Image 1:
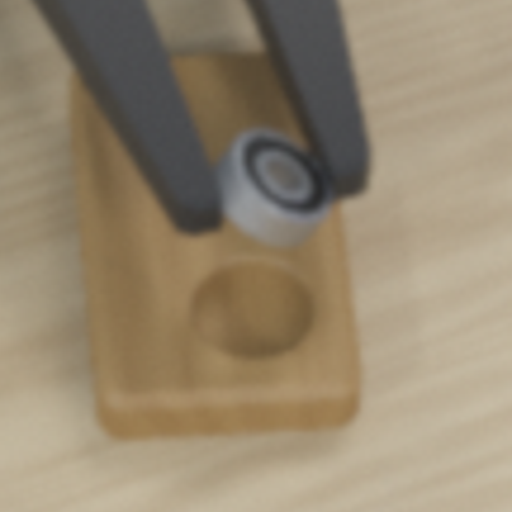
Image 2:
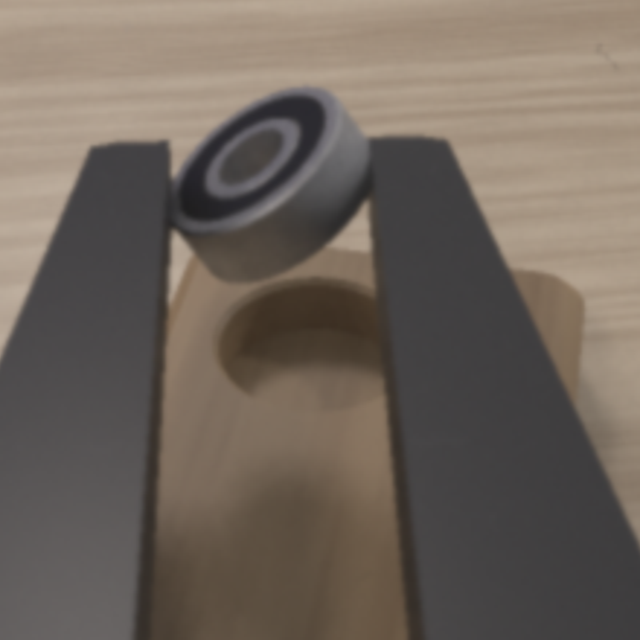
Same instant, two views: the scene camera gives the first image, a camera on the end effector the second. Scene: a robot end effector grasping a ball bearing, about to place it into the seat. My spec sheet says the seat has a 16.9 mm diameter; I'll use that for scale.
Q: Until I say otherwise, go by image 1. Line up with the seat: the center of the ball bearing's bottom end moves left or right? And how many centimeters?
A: 0.03 cm left
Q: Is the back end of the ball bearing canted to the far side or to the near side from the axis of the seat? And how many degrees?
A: 12° to the far side
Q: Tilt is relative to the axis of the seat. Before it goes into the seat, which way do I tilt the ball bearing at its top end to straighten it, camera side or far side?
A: Camera side
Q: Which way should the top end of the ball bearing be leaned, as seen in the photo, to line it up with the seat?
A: Left
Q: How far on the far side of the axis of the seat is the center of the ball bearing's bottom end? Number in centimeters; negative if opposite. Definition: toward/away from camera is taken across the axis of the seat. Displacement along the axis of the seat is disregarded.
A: 0.52
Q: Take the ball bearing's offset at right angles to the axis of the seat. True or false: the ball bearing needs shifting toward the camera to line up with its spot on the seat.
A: True
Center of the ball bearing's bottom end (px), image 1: (262, 200)
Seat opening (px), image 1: (253, 307)
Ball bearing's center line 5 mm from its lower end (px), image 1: (281, 178)
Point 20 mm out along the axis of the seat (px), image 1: (258, 221)
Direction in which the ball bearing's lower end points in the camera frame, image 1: [-0.48, 0.59, 0.65]
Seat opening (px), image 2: (315, 341)
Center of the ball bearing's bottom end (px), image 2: (289, 206)
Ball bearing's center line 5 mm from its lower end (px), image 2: (255, 162)
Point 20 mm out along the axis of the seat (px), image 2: (314, 150)
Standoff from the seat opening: 1.79 cm
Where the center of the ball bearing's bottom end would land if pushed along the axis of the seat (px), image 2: (291, 378)
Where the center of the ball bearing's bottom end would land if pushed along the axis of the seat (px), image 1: (257, 277)
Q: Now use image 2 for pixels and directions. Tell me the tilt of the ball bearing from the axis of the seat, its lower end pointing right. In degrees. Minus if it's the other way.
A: 32
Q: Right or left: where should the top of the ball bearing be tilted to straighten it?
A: right
